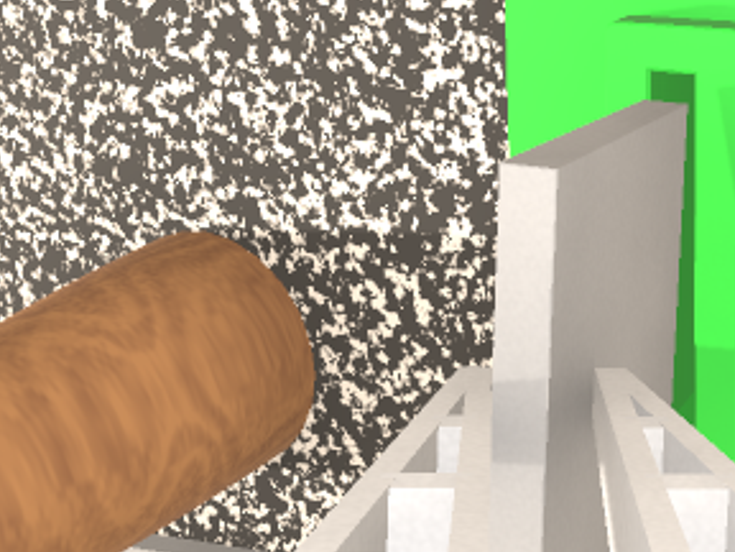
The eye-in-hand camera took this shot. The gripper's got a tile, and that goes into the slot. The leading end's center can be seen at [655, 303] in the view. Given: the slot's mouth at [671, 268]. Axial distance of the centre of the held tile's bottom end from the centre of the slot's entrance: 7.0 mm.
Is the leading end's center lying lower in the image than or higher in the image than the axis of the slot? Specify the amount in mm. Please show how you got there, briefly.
Leading end at [655, 303], slot at [671, 268]
Gap along the axis ≈ 7.0 mm
Pushed straight in, it lands at [671, 287]
Its miss has a component of 18.6 px toward the bottom of the picture
Scale that way ≈ 5.96 px/mm
Offset = 18.6 / 5.96 = 3.1 mm
Final answer: Lower, 3.1 mm

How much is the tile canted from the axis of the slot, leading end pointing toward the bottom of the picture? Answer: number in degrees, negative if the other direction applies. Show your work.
Leading end at [655, 303]
50 mm back along its center line: [527, 429]
If it were straight, that would be at [497, 460]
The difference has a component of 35.9 px toward the top of the picture
At about 7.94 px/mm, that's 35.9 / 7.94 = 4.5 mm
Its rear end leans asin(4.5 / 50) = 5° that way, so its leading end points toward the bottom of the picture
Final answer: 5

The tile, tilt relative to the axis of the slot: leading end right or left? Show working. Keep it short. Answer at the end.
Leading end at [655, 303]
50 mm back along its center line: [527, 429]
If it were straight, that would be at [497, 460]
The difference has a component of 29.7 px right
At about 7.85 px/mm, that's 29.7 / 7.85 = 3.8 mm
Its rear end leans asin(3.8 / 50) = 4° that way, so its leading end points left
Final answer: Left

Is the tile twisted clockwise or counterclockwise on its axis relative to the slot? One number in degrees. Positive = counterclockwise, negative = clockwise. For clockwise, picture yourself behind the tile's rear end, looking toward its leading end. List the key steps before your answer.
Across its leading end, its midline runs from [634, 299] to [677, 306]
Matched to the slot, that would run from [634, 300] to [677, 306]
So it's rolled about 1° clockwise
Final answer: -1
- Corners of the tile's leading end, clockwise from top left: [643, 99], [688, 103], [666, 501], [624, 492]
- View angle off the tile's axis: 24 degrees
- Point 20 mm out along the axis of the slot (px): [621, 315]
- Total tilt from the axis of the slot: 7 degrees
